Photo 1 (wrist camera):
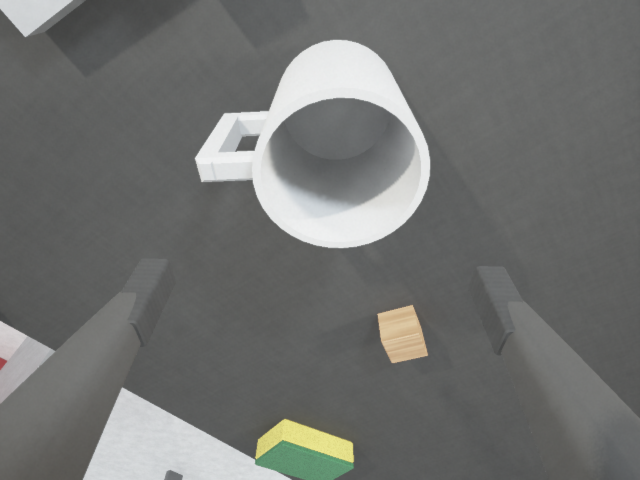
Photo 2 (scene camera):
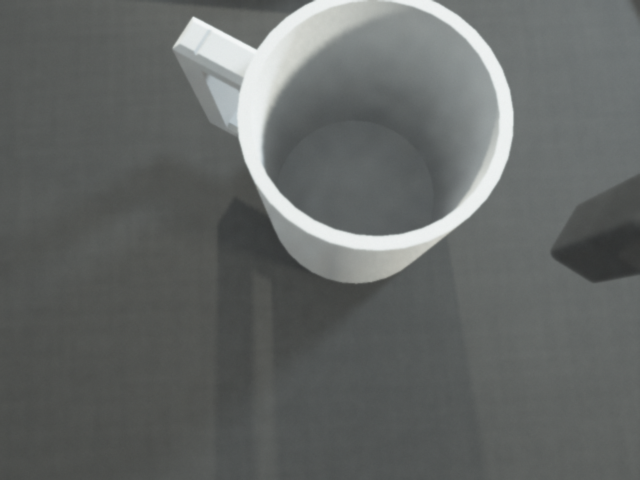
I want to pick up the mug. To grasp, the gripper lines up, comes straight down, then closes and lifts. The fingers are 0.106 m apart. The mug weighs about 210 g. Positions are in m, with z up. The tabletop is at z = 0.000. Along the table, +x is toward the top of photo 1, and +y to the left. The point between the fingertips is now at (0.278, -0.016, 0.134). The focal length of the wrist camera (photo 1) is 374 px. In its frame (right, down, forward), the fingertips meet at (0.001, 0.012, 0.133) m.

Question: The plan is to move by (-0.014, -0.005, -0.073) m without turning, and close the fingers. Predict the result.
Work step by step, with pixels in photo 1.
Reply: Open fingertips: (235, 198) and (433, 202)
Their height above the table: 0.061 m
Way in: clear.
The fingers overlap it by 0.032 m from their tips.
They meet a corner or a slope.
That's too steep for friction to hold.
Answer: It slips out as the fingers close.
